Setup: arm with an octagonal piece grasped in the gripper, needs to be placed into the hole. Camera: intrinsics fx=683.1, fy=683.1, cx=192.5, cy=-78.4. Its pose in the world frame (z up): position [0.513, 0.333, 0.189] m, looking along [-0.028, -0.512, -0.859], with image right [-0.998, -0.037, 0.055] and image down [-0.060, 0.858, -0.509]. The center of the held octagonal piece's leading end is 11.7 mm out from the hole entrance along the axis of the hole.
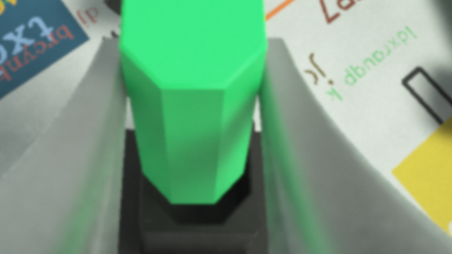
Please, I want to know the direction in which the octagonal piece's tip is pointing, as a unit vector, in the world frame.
[-0.06, 0.10, -0.99]
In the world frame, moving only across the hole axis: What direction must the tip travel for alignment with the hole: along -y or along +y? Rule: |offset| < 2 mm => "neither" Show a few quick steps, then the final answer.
Move right ≈ 2.0 mm, along [-0.99, 0.16, 0.02]
Move farther from the camera ≈ 0.7 mm, along [-0.16, -0.98, -0.10]
y: 2.0 × 0.16 + 0.7 × -0.98 = -0.4 mm
Answer: neither
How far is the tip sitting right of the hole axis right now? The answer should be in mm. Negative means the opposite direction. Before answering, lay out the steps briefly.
Tip at [192, 153], hole at [199, 169]
Gap along the axis ≈ 11.7 mm
Pushed straight in, it lands at [189, 170]
Its miss has a component of 9.6 px left
Scale that way ≈ 4.67 px/mm
Offset = 9.6 / 4.67 = 2.1 mm
Answer: -2.1
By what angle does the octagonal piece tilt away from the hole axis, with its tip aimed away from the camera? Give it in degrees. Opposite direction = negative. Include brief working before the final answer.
If it were straight, the octagonal piece would be seen about 18° from end-on
It's seen about 18° from end-on
Its rear end leans 18 - 18 = 0°
Answer: 0
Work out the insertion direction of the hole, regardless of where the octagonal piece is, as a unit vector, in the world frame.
[0.00, 0.11, -0.99]
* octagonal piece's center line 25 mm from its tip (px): [192, 105]
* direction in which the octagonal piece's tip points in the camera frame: [0.00, 0.60, 0.80]
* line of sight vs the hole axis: 17 deg
